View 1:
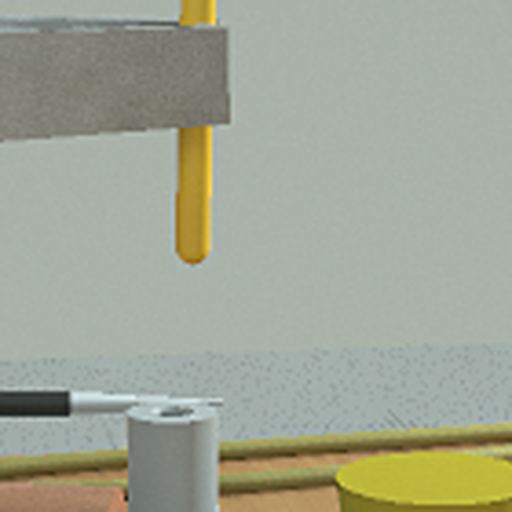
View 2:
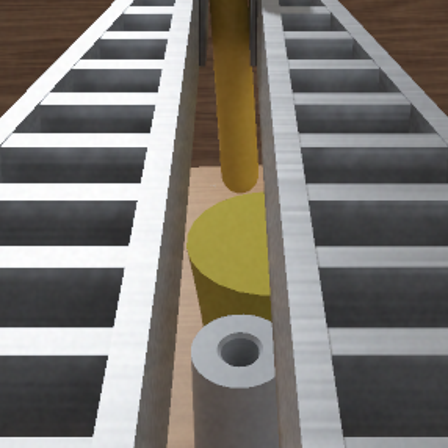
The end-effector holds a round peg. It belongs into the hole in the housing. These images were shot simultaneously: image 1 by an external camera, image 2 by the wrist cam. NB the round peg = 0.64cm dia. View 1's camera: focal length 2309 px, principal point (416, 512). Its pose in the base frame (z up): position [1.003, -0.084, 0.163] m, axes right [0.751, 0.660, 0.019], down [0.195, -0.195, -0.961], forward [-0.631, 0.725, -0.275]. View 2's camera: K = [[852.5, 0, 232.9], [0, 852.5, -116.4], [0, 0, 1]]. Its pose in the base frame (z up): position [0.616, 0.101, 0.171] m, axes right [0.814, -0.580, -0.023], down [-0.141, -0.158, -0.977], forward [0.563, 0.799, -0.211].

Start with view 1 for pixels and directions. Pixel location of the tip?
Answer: (192, 264)
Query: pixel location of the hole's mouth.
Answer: (172, 411)
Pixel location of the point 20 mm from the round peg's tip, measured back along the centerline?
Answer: (194, 155)
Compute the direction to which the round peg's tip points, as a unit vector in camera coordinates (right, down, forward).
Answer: [-0.04, 0.97, 0.23]
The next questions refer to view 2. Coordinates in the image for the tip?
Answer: (241, 190)
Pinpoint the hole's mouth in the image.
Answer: (240, 349)
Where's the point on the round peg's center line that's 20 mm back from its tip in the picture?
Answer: (234, 80)
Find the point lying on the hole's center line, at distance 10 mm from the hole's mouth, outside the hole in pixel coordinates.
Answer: (238, 298)
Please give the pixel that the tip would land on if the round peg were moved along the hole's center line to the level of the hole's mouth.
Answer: (244, 332)
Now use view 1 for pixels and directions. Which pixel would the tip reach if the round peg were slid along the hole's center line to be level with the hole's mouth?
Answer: (193, 411)
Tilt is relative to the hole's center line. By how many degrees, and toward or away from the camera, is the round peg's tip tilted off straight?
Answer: 2 degrees, toward the camera.
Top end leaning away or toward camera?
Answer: away
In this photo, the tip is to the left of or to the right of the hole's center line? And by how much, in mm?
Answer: right, 4 mm
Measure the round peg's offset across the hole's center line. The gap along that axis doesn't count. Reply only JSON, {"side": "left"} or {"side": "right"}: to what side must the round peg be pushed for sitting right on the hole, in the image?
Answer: {"side": "left"}
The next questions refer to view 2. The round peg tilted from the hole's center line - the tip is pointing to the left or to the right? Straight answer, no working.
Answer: right
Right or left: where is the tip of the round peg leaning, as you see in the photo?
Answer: right
